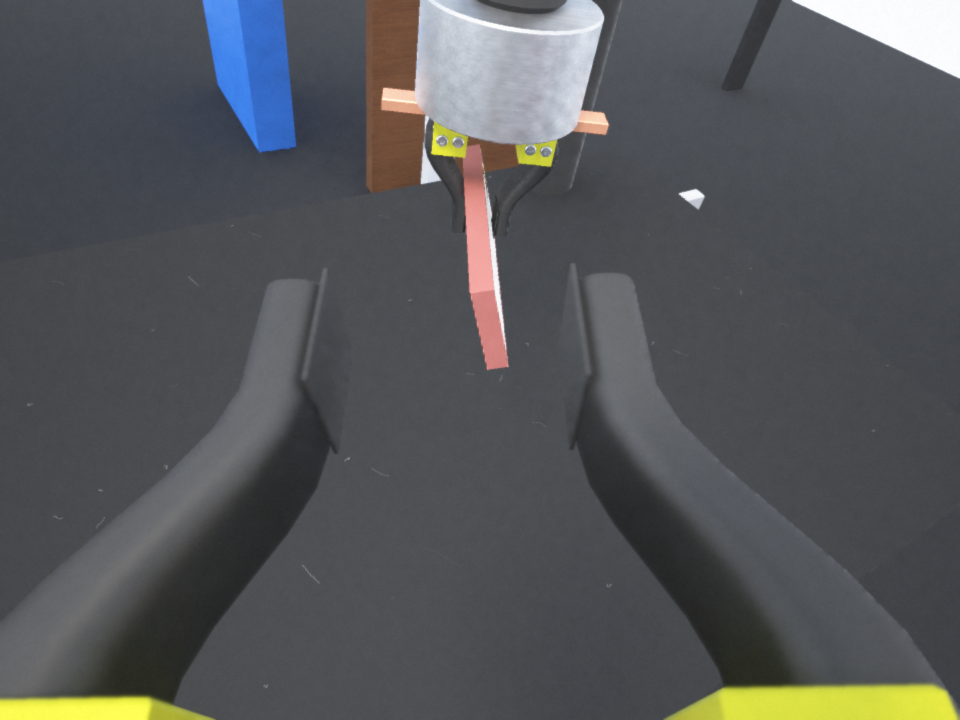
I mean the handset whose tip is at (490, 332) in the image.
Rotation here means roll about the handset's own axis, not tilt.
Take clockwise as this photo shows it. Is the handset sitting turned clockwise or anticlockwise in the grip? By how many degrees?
17° anticlockwise
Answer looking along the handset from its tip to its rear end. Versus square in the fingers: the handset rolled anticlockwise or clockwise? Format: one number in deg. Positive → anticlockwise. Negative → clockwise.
17
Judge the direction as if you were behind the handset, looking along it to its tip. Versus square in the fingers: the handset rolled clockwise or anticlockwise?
Clockwise
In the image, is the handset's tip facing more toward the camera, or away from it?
Toward
